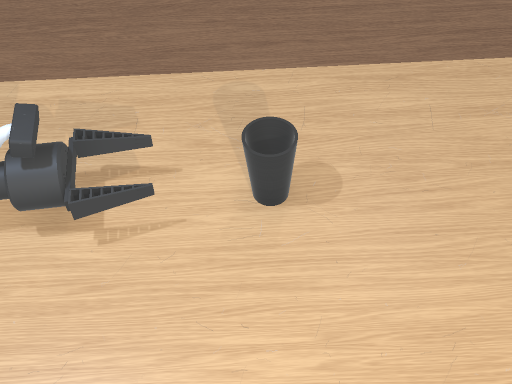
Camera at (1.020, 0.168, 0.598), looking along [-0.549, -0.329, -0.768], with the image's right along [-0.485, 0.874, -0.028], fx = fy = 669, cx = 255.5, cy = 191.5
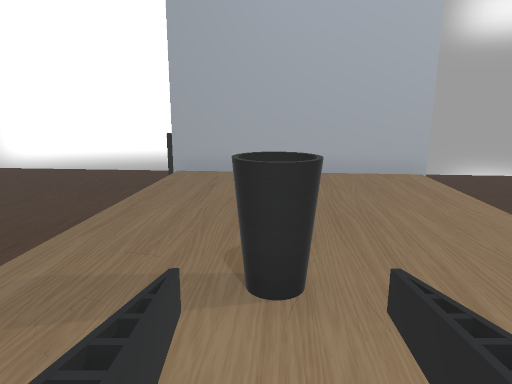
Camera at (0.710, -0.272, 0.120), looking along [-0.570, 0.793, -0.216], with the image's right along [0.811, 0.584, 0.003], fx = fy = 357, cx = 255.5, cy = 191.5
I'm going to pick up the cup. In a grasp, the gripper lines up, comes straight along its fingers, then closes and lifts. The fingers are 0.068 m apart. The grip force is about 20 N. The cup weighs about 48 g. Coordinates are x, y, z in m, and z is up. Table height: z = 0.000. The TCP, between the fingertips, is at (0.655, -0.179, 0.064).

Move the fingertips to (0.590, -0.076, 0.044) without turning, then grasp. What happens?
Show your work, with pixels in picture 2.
Open fingertips: (230, 228) and (332, 228)
Their height above the table: 0.044 m
Way in: clear.
The fingers overlap it by 0.020 m from their tips.
Width at the pads: 0.050 m
Once gripped, the pads press on it about 10° from head-on.
Weight: about 48 g
Center of mass: (276, 224)
The pads can hold that.
Answer: It's held firmly, and lifts cleanly.

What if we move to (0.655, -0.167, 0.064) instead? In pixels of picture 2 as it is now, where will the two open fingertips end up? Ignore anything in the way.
(207, 276) and (398, 276)

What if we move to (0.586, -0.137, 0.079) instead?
(148, 193) and (279, 193)

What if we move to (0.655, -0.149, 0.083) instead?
(238, 212) and (416, 212)

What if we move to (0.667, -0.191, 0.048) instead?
(179, 369) and (414, 369)
